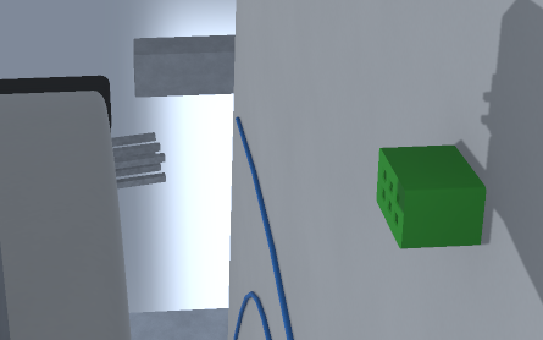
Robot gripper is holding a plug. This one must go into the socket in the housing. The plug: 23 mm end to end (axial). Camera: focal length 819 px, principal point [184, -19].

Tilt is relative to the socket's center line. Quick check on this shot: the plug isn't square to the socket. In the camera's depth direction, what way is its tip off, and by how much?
Away from the camera, 9.8°
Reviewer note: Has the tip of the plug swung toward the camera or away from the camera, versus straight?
The tip has swung 9.8° away from the camera.
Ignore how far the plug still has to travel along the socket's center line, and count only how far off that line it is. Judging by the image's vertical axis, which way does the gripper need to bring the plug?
Down
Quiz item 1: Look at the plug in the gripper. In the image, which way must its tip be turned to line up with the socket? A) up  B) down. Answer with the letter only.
B
